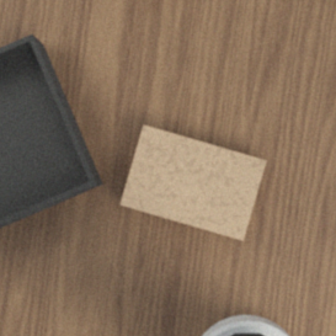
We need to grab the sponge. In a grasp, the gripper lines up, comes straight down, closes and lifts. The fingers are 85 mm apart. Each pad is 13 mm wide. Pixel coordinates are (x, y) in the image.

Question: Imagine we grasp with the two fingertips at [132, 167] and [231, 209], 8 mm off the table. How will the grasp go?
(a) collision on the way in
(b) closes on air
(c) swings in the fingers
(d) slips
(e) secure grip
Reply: a
